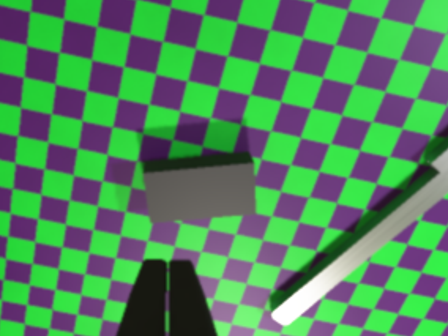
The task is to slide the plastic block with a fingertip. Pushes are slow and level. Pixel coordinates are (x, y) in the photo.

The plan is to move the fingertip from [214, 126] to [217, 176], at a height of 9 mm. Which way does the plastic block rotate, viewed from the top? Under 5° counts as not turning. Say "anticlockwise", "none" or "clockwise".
clockwise
